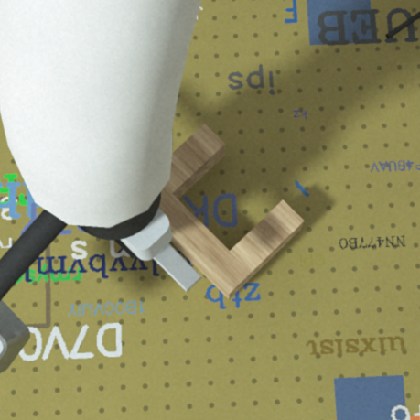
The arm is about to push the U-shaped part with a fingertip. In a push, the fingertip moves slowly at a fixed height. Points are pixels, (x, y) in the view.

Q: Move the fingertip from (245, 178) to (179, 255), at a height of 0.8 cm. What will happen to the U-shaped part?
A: It slides along with almost no turn.
